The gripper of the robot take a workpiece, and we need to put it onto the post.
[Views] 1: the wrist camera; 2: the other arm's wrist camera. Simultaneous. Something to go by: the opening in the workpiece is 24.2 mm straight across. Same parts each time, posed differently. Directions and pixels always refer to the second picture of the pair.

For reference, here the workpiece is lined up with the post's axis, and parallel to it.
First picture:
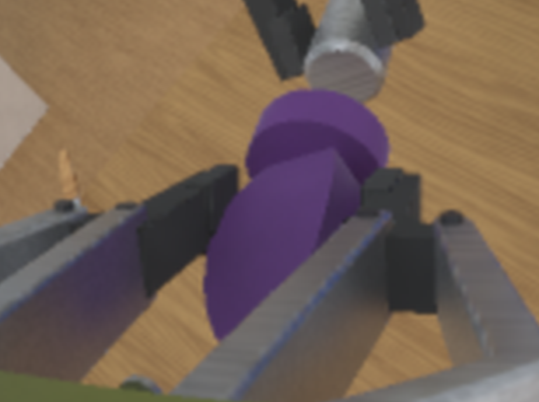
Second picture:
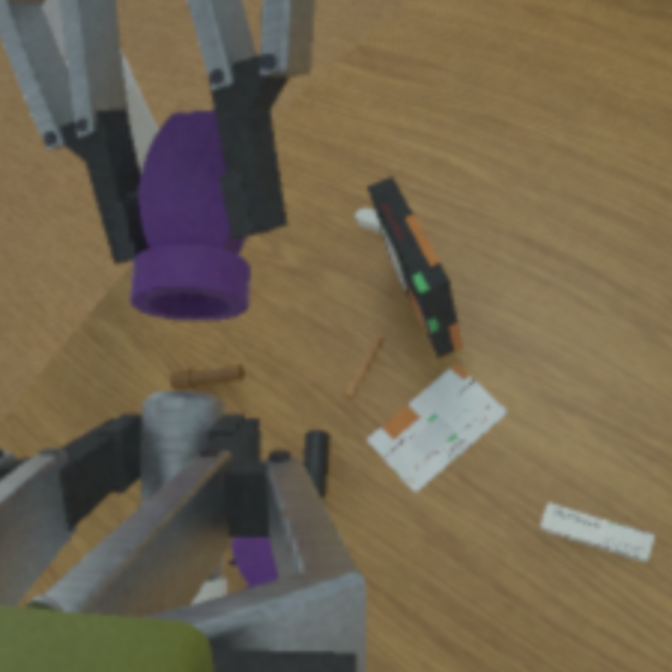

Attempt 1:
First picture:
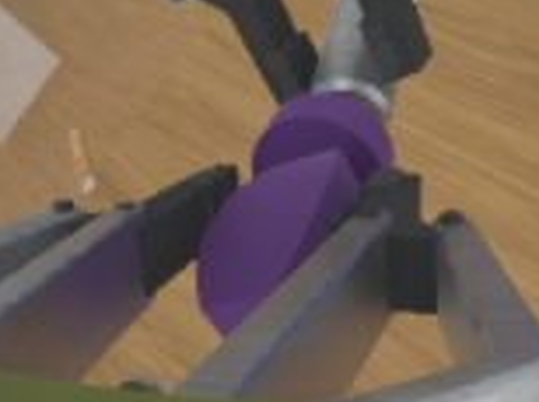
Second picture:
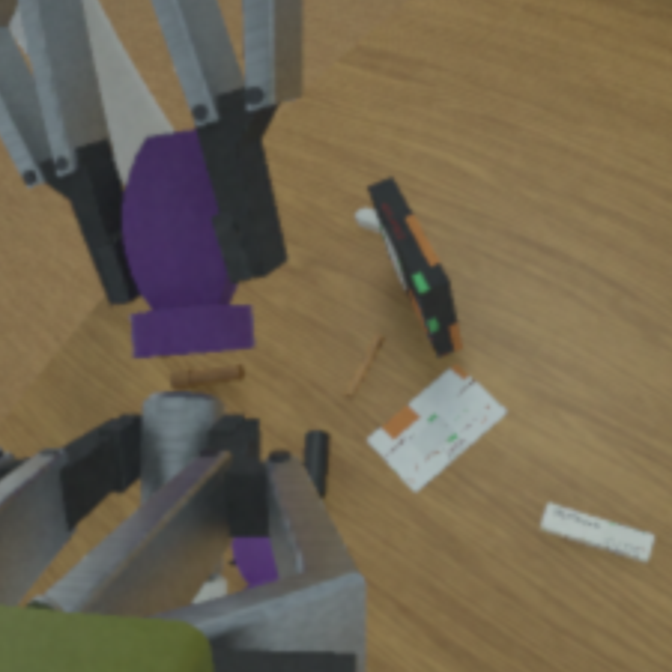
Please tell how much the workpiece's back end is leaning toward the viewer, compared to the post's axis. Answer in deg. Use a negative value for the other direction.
14
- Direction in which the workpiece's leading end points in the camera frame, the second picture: [0.06, 0.99, 0.14]

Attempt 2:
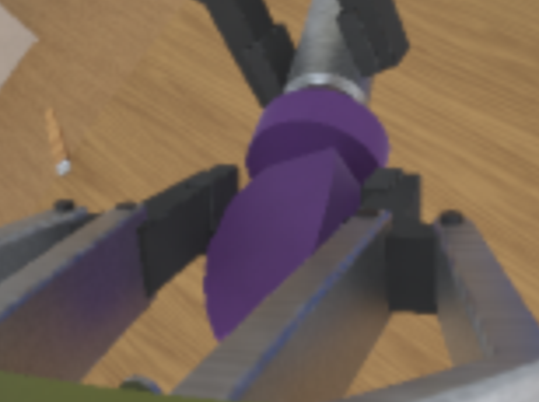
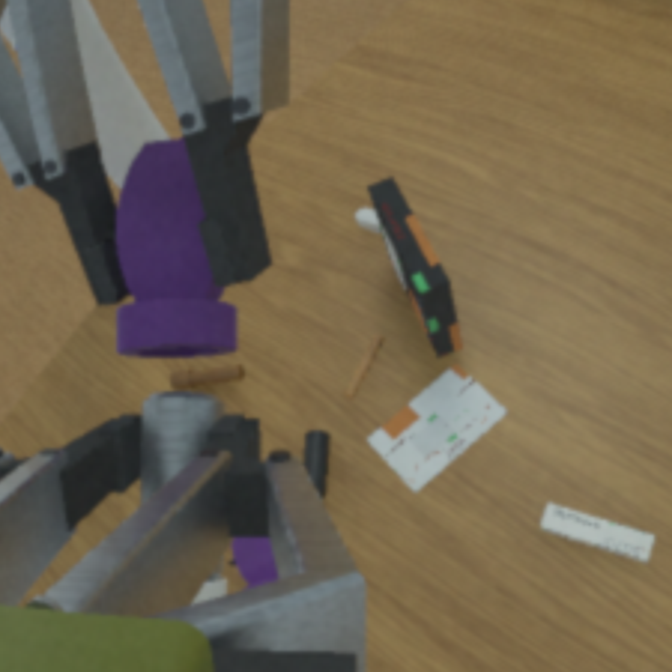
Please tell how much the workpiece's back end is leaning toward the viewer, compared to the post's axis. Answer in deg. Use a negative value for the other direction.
6
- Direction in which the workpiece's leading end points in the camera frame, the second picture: [0.03, 1.00, 0.00]

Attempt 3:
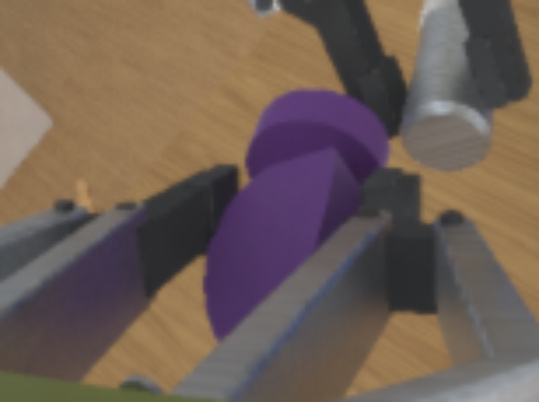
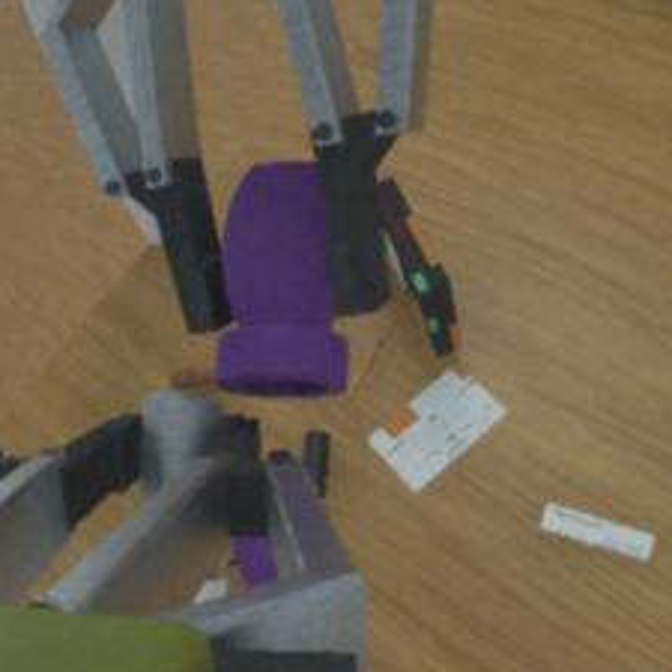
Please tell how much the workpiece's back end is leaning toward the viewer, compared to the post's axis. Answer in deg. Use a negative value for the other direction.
-1
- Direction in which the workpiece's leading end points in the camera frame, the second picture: [0.00, 0.99, -0.13]

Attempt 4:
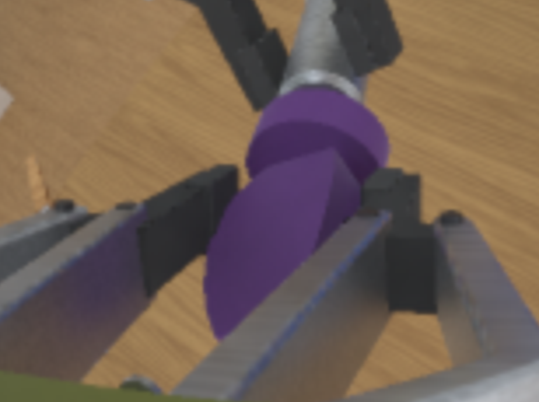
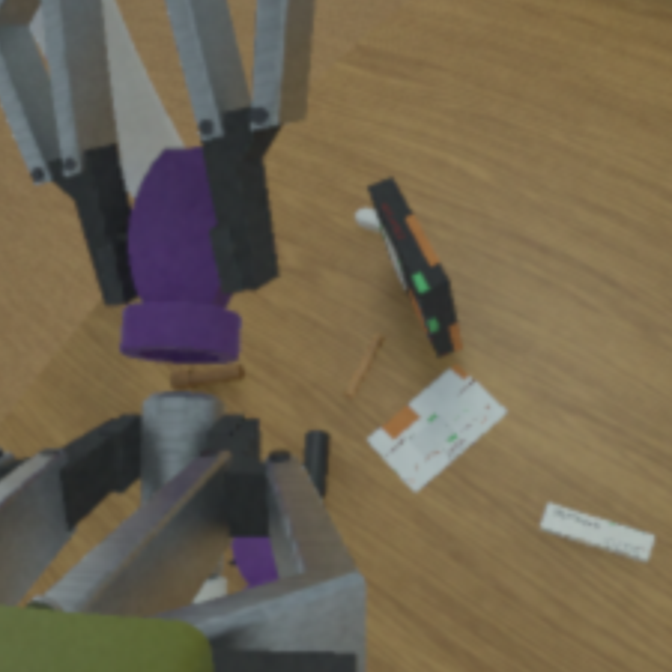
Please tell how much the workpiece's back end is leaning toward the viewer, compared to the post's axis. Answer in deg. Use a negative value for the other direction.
4
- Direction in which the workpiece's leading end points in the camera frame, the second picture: [-0.04, 1.00, -0.05]
